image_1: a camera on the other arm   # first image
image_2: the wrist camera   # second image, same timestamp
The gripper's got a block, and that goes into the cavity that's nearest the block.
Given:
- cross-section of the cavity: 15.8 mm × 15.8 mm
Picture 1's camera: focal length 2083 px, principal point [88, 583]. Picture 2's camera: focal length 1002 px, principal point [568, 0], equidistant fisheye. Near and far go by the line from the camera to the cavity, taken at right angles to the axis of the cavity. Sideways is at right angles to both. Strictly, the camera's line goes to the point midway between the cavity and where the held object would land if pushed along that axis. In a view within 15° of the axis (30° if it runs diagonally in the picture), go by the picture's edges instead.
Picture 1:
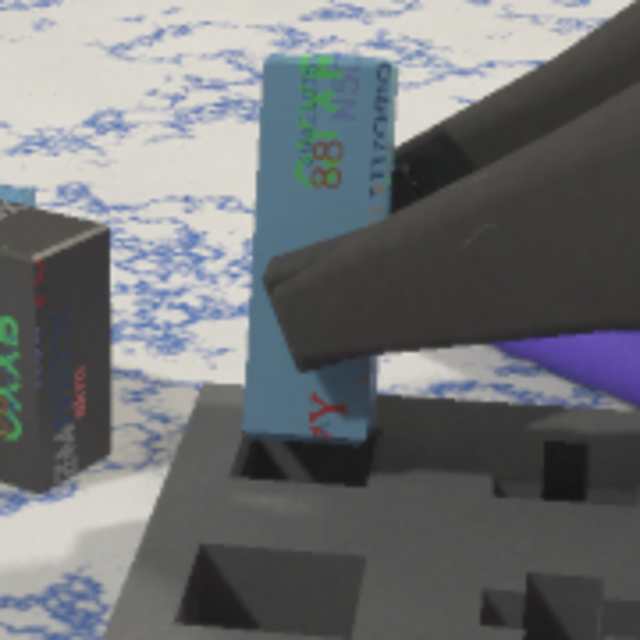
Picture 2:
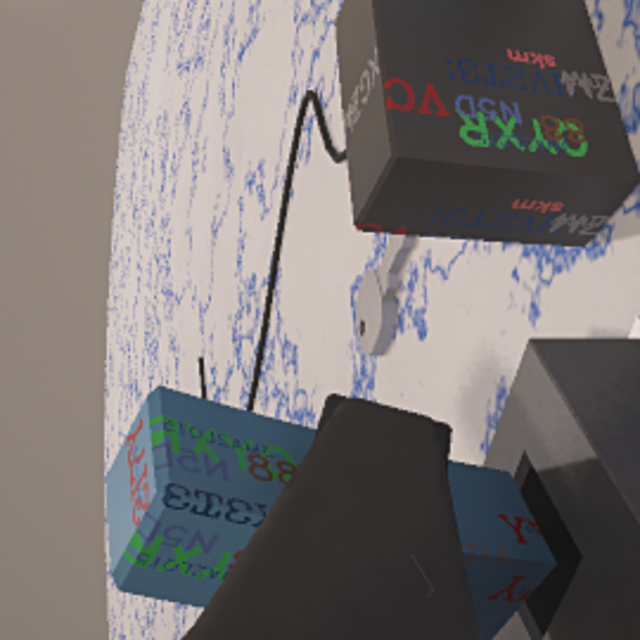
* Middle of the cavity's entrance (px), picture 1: [308, 452]
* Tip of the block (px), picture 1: [309, 434]
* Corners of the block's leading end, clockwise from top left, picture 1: [263, 423], [365, 430], [358, 445], [250, 438]
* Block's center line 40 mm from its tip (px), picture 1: [330, 105]
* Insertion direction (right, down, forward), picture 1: [0.02, 0.88, 0.48]
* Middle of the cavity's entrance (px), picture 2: [530, 551]
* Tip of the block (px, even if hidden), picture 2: [505, 558]
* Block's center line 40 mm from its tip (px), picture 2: [181, 498]
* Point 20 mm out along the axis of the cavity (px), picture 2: [367, 561]
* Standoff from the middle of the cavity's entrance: 3.0 mm
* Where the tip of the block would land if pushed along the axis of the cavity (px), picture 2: [528, 556]
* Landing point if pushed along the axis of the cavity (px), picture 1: [308, 455]
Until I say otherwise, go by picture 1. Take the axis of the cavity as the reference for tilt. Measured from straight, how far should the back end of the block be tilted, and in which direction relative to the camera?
16°, toward the camera
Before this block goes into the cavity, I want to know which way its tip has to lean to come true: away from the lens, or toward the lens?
Away from the lens
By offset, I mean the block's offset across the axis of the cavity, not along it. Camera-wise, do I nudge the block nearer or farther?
farther
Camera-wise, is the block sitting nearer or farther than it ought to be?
nearer
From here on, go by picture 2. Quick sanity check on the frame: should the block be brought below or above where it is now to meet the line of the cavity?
Above
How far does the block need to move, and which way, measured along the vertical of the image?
0.6 mm toward the top
